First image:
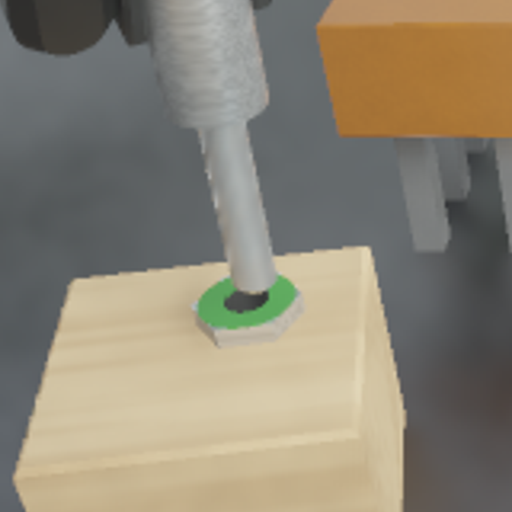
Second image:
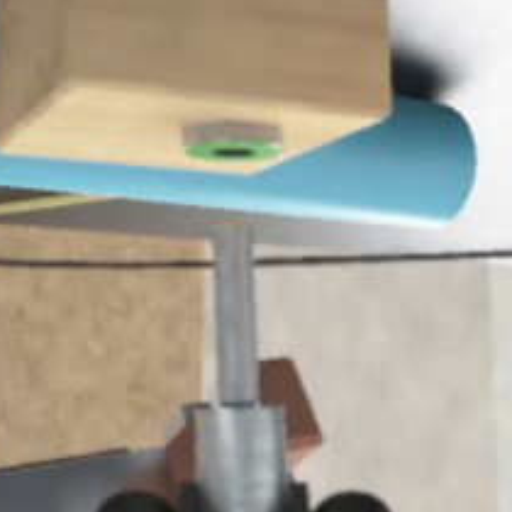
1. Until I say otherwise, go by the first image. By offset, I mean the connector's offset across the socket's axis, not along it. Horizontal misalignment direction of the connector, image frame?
right
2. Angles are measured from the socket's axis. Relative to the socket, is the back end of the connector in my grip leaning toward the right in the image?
Yes
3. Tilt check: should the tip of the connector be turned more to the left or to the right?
right
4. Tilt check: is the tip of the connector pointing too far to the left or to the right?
left
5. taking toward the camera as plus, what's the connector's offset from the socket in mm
+7 mm
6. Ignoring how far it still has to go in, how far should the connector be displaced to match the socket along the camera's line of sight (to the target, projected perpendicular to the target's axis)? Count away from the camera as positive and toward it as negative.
+7 mm
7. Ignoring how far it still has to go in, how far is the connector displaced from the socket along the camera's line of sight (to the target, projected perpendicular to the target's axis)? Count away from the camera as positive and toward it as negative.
-7 mm
